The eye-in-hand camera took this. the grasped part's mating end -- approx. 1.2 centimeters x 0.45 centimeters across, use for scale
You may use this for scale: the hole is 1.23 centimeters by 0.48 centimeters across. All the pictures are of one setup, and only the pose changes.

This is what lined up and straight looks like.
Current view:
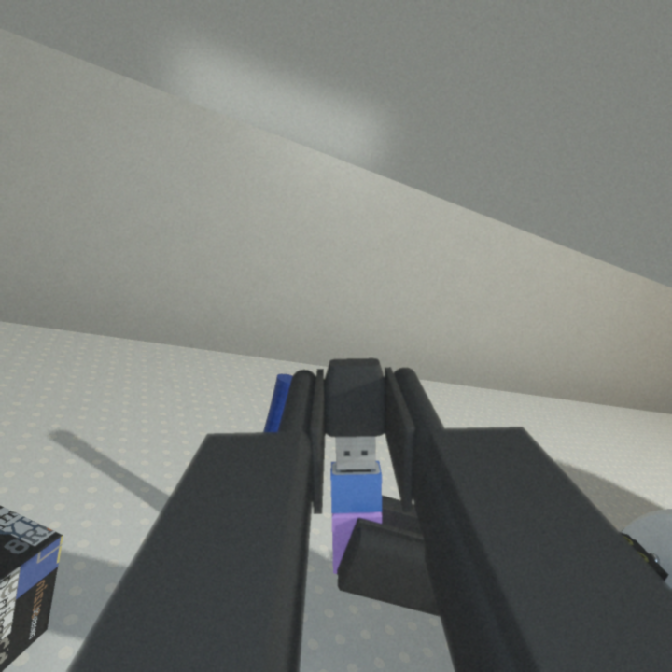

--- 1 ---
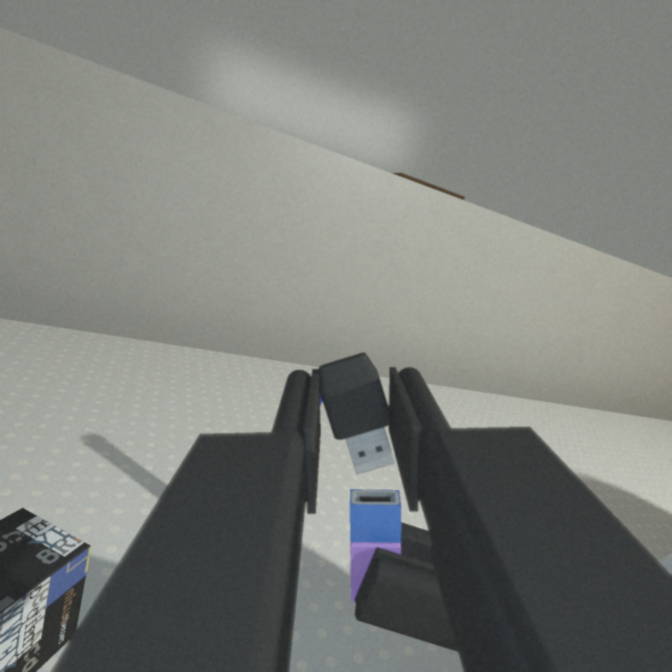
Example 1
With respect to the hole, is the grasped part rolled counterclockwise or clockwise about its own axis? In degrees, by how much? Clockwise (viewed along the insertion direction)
counterclockwise, 4 deg
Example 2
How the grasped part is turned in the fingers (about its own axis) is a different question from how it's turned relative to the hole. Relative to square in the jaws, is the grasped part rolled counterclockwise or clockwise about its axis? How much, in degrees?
clockwise, 1 deg
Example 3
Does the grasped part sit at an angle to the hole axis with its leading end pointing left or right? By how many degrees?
right, 17 deg
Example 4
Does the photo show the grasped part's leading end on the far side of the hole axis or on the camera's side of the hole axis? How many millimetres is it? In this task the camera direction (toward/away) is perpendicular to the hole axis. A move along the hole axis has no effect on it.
0.0 mm

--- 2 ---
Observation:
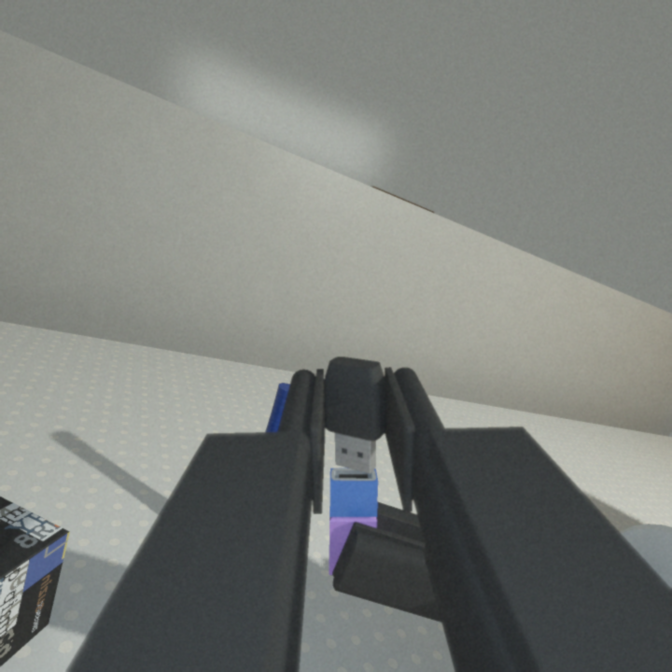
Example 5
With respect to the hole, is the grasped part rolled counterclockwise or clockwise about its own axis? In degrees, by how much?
clockwise, 28 deg
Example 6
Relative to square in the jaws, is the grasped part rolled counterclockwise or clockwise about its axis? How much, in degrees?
clockwise, 28 deg
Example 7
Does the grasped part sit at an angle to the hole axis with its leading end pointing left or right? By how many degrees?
right, 2 deg
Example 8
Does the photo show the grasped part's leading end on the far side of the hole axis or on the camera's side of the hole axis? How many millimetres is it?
camera's side, 7.1 mm

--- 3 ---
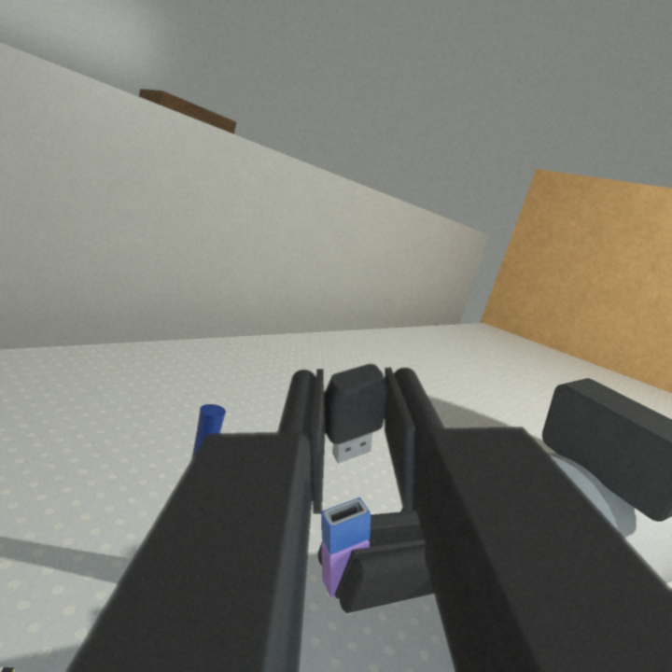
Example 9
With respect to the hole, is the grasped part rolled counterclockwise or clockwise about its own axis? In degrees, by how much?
0 deg
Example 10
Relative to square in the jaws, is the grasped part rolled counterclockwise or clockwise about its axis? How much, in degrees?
counterclockwise, 24 deg
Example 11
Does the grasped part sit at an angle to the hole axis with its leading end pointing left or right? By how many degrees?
left, 2 deg
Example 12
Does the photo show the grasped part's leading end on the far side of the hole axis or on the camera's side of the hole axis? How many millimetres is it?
far side, 0.5 mm

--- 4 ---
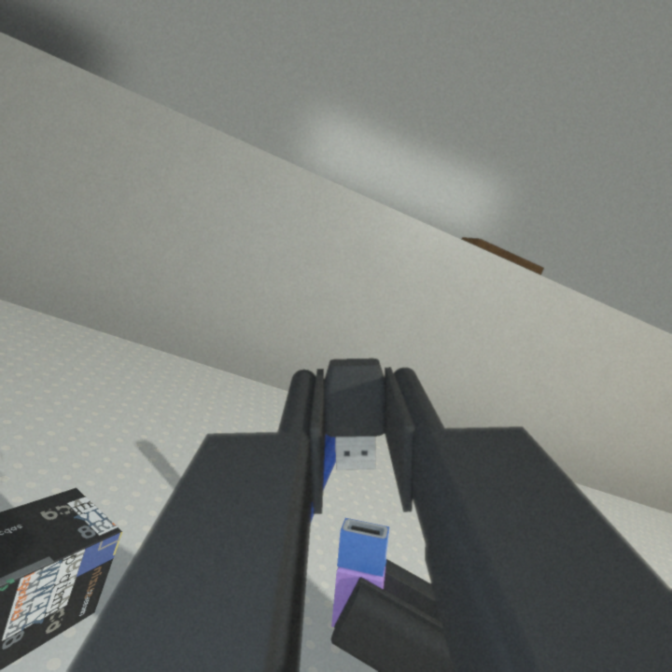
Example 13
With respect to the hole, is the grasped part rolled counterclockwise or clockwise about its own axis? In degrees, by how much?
counterclockwise, 14 deg
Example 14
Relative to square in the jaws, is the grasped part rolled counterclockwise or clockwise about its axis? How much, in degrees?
0 deg
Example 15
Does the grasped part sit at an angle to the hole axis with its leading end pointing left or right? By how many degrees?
right, 5 deg
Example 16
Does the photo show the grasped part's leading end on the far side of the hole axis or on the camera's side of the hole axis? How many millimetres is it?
camera's side, 7.6 mm

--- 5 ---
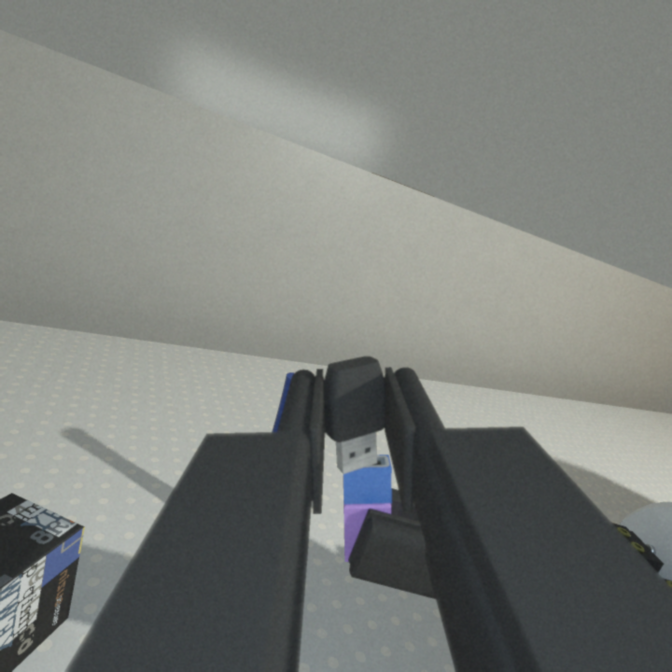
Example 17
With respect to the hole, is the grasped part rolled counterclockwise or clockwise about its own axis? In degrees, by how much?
counterclockwise, 26 deg
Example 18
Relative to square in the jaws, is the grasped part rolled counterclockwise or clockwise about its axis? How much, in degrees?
counterclockwise, 26 deg
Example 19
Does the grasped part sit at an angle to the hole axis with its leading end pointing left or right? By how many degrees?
right, 1 deg
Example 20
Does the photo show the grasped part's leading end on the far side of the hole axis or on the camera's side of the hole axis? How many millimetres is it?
camera's side, 6.7 mm

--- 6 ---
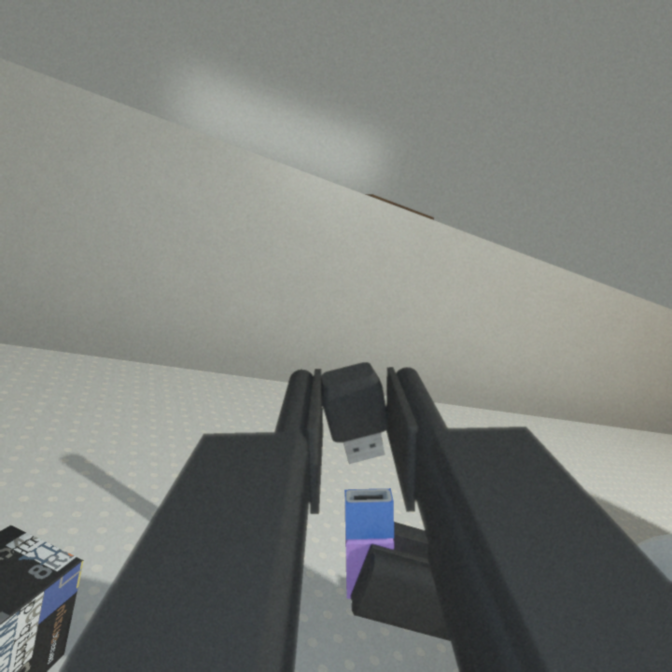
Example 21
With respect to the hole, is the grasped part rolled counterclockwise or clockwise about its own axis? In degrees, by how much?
counterclockwise, 6 deg
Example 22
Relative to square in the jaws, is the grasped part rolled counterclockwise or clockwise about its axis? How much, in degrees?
counterclockwise, 8 deg
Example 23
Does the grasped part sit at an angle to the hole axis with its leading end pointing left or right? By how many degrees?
right, 9 deg
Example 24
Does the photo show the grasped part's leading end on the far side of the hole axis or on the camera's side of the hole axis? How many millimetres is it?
far side, 2.0 mm

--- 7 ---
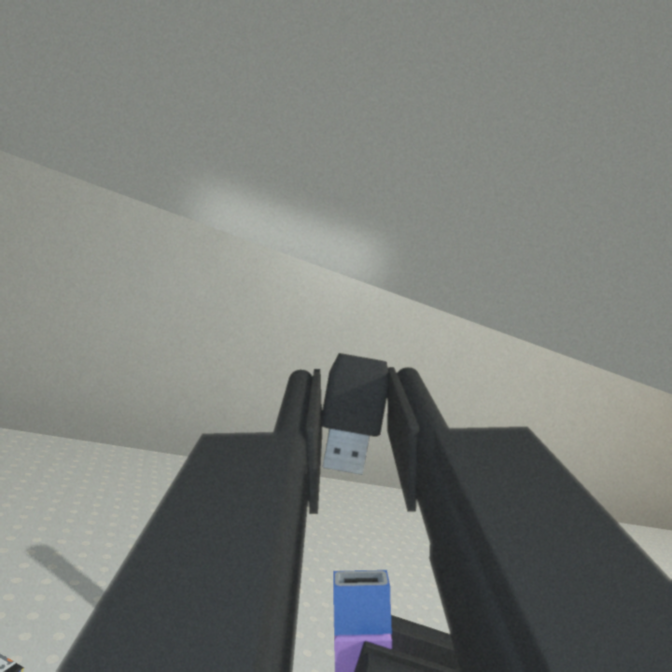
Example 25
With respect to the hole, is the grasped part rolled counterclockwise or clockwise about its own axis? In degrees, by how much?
0 deg
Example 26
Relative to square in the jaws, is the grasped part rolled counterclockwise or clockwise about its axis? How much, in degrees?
0 deg
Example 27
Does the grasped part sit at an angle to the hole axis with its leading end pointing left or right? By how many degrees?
left, 11 deg
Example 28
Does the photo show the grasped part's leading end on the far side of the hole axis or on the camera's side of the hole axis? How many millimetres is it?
far side, 7.8 mm
